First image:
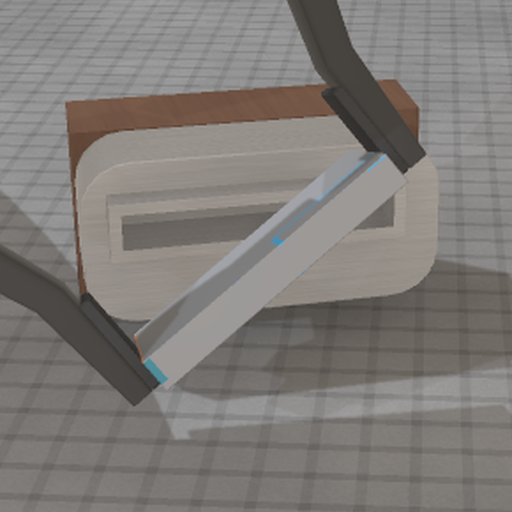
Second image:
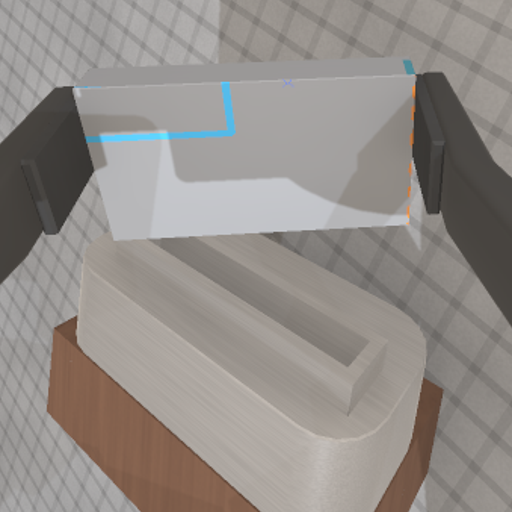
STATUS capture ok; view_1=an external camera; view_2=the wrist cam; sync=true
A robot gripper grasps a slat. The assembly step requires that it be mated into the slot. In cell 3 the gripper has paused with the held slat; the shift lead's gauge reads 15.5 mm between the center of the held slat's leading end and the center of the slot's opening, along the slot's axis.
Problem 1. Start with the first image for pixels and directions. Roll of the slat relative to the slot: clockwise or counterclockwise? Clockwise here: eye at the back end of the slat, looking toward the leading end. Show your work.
Across its leading end, its midline runs from [144, 347] to [360, 162]
Matched to the slot, that would run from [110, 266] to [391, 241]
So it's rolled about 36° counterclockwise
Final answer: counterclockwise
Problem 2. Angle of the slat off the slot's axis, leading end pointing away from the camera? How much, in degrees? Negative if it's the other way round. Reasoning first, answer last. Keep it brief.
Leading end at [253, 253]
30 mm back along its center line: [273, 267]
If it were straight, that would be at [279, 319]
The difference has a component of 45.2 px closer to the camera
At about 4.68 px/mm, that's 45.2 / 4.68 = 9.7 mm
Its back end leans asin(9.7 / 30) = 19° that way, so its leading end points farther from the camera
Final answer: 19
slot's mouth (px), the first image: [261, 221]
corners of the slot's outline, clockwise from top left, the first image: [121, 216], [394, 192], [393, 226], [123, 251]
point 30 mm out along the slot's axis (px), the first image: [286, 280]
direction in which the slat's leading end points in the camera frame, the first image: [-0.20, -0.03, 0.98]
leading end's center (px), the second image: [265, 219]
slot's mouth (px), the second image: [240, 280]
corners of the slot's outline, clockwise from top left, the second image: [134, 231], [163, 218], [370, 341], [347, 367]
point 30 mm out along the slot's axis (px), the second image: [257, 147]
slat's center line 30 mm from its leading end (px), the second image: [251, 97]
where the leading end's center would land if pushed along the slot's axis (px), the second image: [255, 288]
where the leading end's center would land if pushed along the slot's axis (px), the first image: [242, 224]
